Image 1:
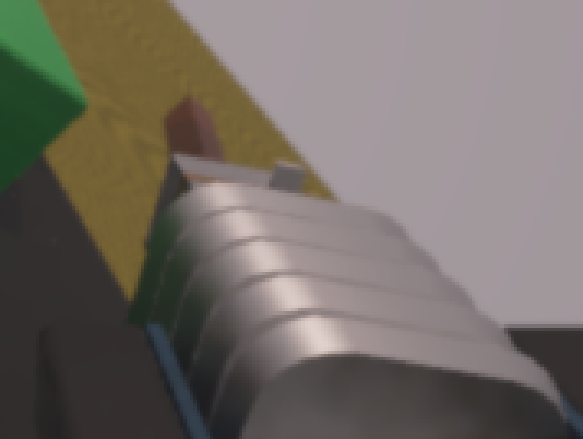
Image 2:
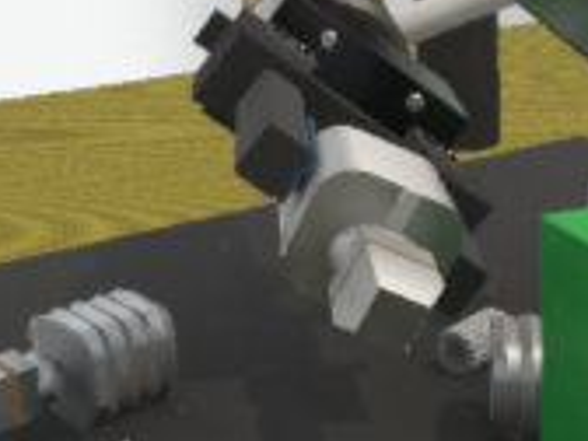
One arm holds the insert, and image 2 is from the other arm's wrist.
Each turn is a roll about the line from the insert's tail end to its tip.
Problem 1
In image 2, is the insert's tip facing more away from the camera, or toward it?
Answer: Toward
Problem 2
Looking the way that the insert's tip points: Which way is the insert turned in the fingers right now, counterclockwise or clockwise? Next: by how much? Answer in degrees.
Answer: Clockwise, 11°
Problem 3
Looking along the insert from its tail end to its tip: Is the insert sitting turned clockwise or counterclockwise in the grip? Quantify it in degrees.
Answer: Clockwise, 11°
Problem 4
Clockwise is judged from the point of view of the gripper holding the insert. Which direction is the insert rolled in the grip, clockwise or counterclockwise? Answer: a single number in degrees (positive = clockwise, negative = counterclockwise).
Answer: 11
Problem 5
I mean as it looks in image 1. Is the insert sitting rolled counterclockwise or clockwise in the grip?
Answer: Clockwise
